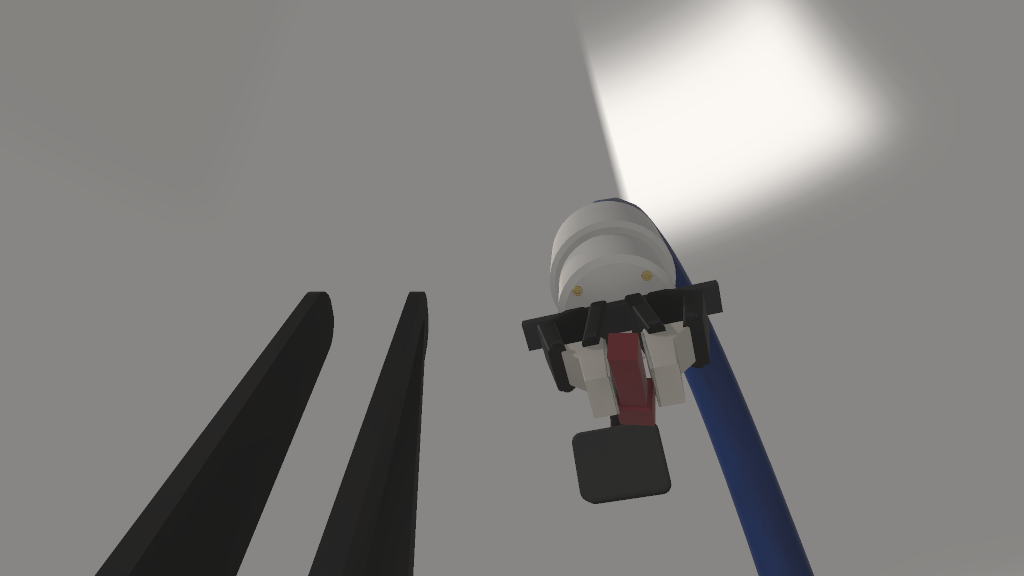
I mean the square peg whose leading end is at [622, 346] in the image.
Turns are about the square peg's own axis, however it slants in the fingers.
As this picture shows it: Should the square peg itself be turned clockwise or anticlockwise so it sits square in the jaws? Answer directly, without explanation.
Anticlockwise
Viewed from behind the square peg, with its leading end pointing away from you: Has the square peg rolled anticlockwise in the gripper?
Yes
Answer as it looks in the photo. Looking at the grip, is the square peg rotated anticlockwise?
No
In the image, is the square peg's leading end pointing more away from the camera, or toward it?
Toward
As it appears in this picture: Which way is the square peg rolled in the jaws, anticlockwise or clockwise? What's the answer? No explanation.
Clockwise
